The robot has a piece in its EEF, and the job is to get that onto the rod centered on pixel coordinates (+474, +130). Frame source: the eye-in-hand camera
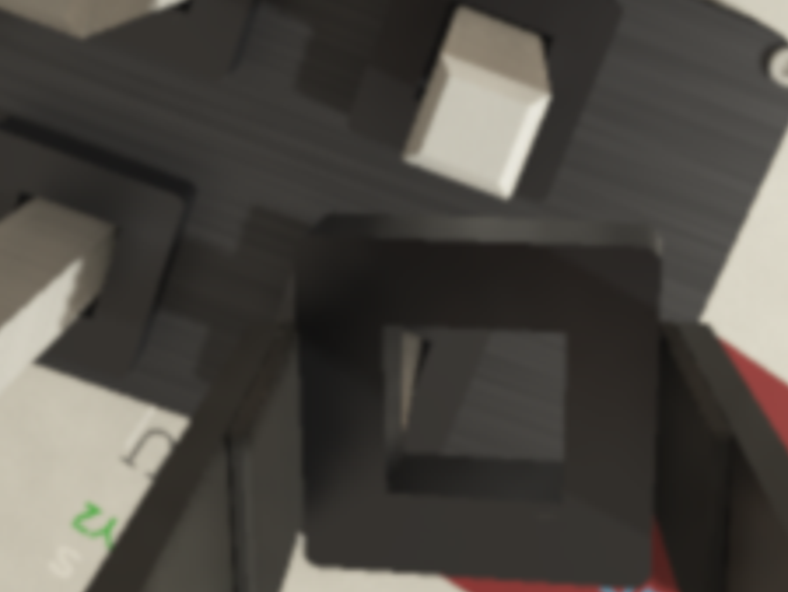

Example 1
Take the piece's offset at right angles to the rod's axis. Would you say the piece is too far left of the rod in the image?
No
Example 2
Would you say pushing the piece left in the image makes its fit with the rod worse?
No
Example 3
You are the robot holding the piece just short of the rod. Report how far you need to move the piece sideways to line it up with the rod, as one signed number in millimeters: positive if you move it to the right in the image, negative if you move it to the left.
-3.6 mm
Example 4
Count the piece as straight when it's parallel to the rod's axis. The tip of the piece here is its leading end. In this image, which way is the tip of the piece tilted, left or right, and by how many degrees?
Right, 6 degrees
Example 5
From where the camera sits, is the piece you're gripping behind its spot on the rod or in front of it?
Behind
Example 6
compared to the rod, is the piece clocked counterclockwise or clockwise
counterclockwise
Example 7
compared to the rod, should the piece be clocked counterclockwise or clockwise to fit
clockwise
